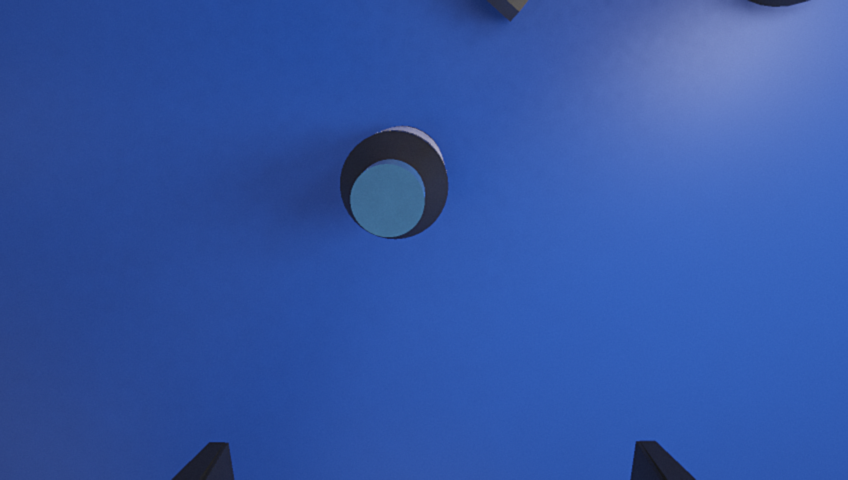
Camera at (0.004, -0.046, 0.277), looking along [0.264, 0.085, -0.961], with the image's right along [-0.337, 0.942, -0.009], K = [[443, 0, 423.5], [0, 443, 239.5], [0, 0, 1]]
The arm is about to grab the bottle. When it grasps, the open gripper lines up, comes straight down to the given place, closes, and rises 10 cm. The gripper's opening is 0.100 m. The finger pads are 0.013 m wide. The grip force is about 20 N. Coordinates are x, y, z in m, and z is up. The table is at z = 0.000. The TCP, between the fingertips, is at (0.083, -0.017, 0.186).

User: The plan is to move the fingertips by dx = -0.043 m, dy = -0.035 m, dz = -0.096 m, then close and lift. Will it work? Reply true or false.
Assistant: true
